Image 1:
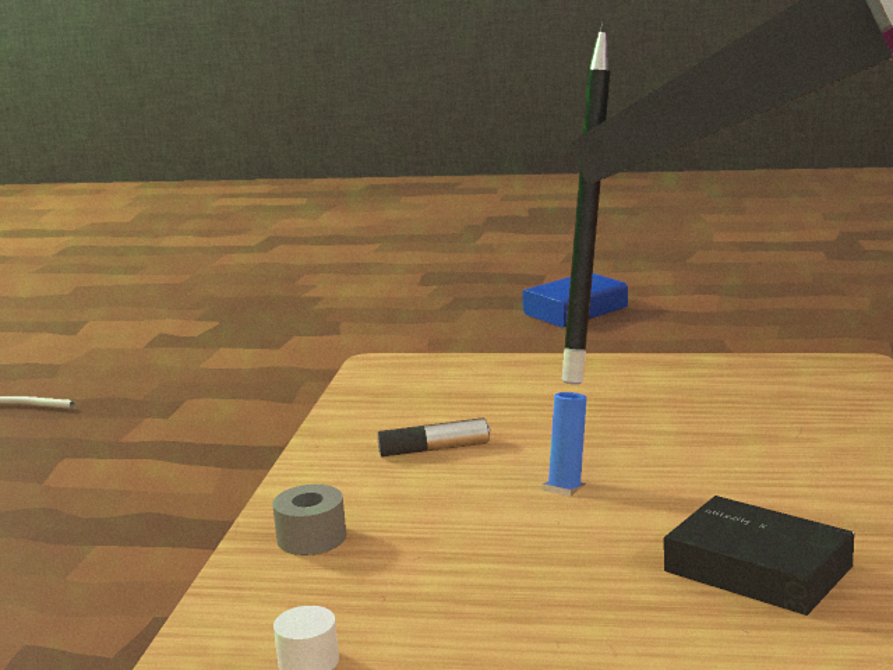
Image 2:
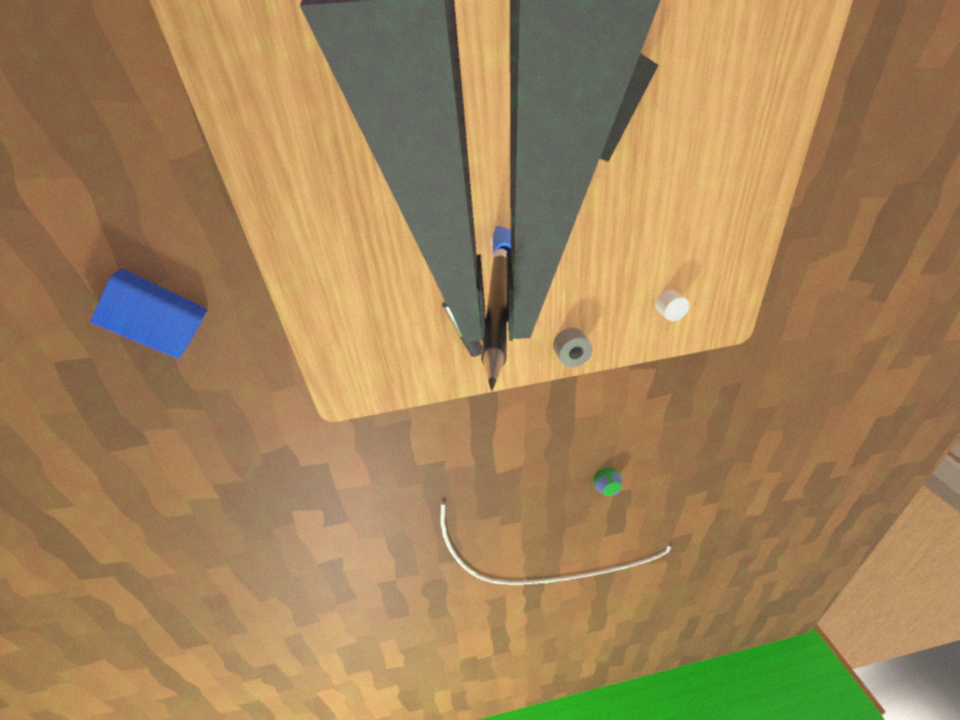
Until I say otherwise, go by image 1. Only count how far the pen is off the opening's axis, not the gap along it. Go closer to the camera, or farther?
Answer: Closer.
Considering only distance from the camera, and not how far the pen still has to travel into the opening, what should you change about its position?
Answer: Move it closer to the camera
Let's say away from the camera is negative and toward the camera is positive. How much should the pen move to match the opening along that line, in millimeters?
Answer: +2 mm
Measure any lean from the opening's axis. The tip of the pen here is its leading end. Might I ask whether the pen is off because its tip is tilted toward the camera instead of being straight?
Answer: Yes
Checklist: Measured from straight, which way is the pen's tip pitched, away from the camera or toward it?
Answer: The tip is pitched 3° toward the camera.
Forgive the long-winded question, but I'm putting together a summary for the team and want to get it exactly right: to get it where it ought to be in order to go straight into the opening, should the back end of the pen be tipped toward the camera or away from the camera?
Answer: Toward
